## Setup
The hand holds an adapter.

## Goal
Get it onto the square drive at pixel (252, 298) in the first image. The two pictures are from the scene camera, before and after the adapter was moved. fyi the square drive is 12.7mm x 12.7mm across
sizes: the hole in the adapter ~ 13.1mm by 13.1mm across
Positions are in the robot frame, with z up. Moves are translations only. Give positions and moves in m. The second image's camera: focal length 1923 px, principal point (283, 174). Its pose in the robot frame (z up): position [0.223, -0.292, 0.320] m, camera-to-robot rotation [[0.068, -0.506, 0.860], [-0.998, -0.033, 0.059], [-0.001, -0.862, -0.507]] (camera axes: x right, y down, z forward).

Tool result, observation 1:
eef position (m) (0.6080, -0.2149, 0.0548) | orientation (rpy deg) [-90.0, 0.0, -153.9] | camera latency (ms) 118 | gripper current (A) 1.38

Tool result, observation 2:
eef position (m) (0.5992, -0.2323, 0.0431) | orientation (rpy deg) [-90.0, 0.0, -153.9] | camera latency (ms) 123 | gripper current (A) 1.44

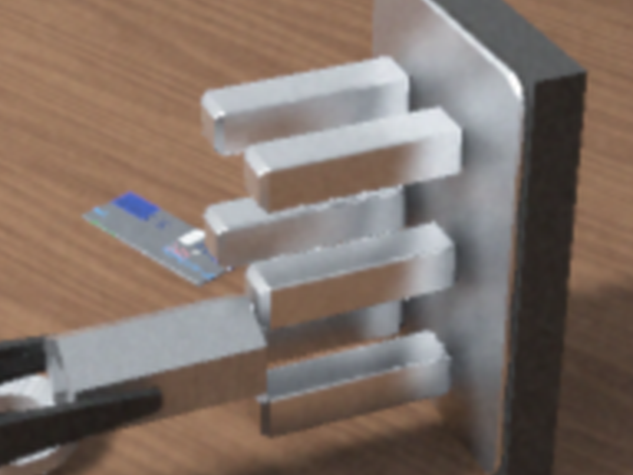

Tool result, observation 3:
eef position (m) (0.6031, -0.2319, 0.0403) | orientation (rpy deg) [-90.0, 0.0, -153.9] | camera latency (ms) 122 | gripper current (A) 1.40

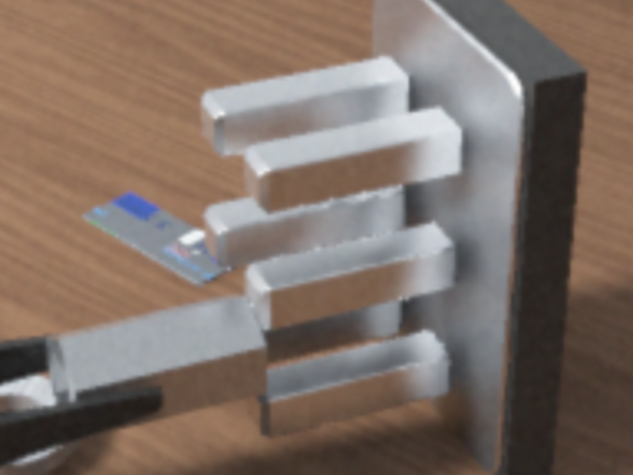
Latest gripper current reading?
1.40 A
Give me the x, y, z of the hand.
(0.6031, -0.2319, 0.0403)
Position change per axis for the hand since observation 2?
(0.0039, 0.0004, -0.0028)
